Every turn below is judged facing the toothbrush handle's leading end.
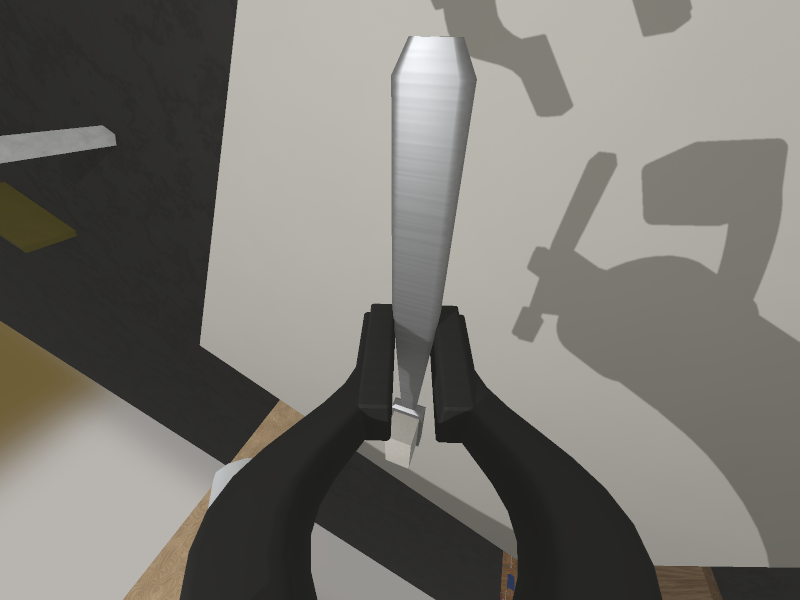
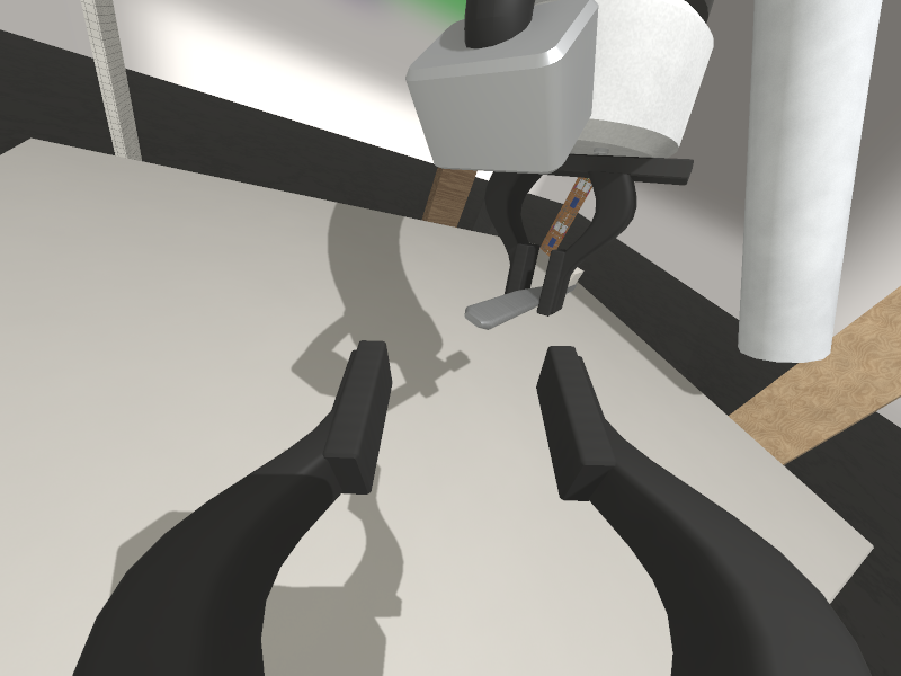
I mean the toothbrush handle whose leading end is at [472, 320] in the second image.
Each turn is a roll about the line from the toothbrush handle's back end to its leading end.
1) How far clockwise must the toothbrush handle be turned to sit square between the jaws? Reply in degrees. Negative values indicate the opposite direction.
-19
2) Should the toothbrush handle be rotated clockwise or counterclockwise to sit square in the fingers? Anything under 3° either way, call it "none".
Counterclockwise
